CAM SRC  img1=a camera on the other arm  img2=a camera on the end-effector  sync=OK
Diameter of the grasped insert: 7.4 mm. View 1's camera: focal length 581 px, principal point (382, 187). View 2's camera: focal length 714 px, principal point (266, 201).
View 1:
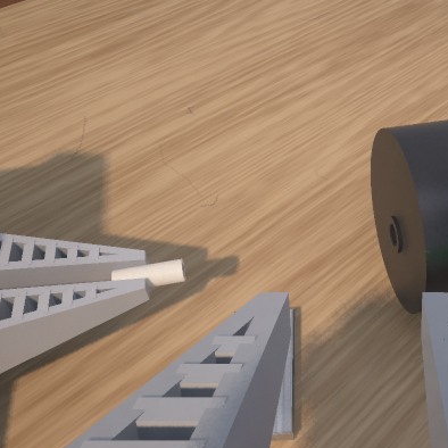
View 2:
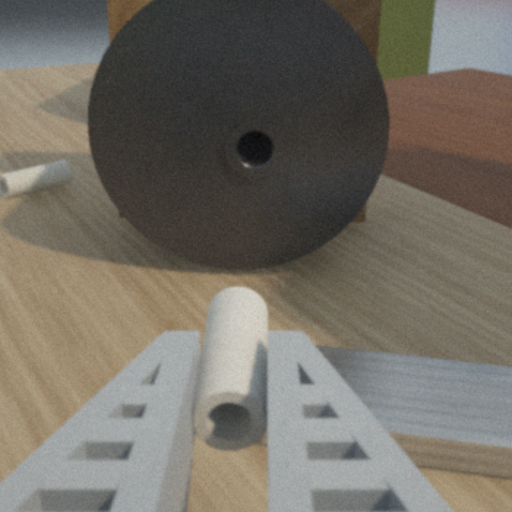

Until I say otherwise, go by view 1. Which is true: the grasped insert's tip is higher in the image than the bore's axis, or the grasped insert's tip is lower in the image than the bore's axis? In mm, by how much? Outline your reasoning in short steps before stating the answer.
Leading end at (183, 269), bore at (392, 234)
Gap along the axis ≈ 71.2 mm
Pushed straight in, it lands at (391, 233)
Its miss has a component of 1.5 px up in the image
Scale that way ≈ 2.83 px/mm
Offset = 1.5 / 2.83 = 0.5 mm
So: Higher, 0.5 mm
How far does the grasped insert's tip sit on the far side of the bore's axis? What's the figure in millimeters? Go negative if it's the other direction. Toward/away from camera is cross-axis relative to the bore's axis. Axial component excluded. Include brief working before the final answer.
View 1: leading end at (183, 269), bore at (392, 234)
View 2: leading end at (237, 313), bore at (255, 149)
Let g be the gap along the axis, d the offset away from view 1's camera, and s the offset downward in view 1
s ≈ -0.5 mm
In view 1 it looks 69.4 mm out along the axis: 0.97 g + 0.24 d = 69.4
In view 2 it looks 20.5 mm out along the axis: 0.28 g + 0.79 d + 0.55 s = 20.5
Solving: g = 71.3 mm, d = 1.0 mm
So: 1.0
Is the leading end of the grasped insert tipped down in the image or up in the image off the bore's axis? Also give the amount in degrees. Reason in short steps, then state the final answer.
Leading end at (183, 269)
10 mm back along its center line: (151, 275)
If it were straight, that would be at (151, 275)
The difference has a component of 0.0 px up in the image
At about 3.11 px/mm, that's 0.0 / 3.11 = 0.0 mm
Its back end leans asin(0.0 / 10) = 0° that way
So: 0°
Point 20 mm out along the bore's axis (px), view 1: (337, 244)
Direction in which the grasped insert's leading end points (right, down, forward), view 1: [0.96, -0.15, 0.23]
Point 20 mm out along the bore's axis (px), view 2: (253, 178)
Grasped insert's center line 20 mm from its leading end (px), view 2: (230, 413)
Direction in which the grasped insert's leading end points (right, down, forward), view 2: [0.00, -0.35, 0.94]
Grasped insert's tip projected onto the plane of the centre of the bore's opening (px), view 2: (250, 151)
